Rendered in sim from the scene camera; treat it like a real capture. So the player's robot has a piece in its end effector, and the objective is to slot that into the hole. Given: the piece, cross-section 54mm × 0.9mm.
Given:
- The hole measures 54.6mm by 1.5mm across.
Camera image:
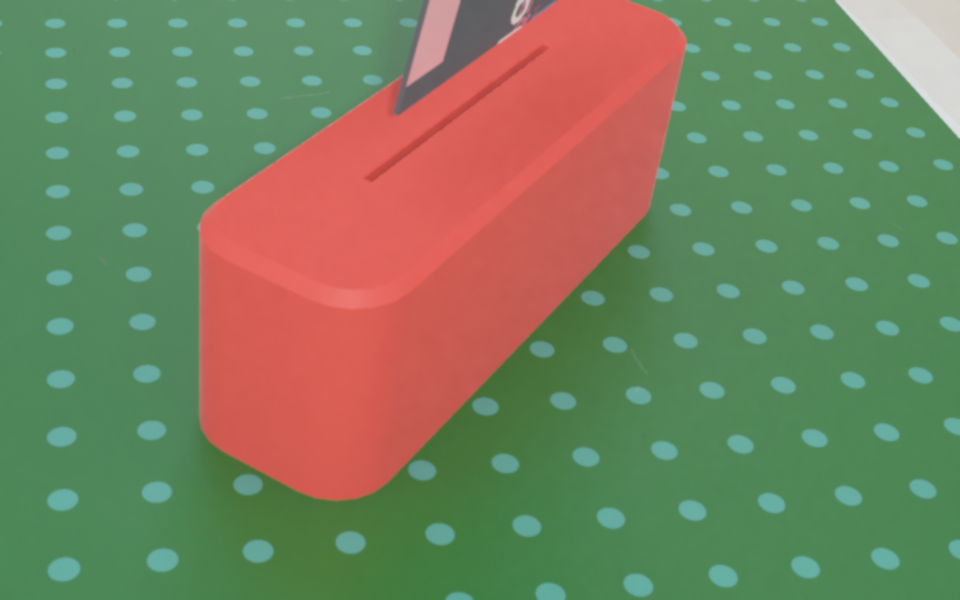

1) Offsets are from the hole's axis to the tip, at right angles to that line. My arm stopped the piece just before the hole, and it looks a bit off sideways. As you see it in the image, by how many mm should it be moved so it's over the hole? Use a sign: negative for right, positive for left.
+2.7 mm
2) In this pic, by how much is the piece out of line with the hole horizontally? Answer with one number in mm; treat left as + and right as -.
-2.7 mm
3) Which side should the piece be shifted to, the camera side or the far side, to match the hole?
The camera side, 4.7 mm.
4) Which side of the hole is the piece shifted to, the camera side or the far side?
The far side, 4.7 mm.
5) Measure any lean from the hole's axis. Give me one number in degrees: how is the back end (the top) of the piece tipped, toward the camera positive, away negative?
+4.7°
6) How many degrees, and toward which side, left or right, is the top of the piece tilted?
8.3 degrees, right
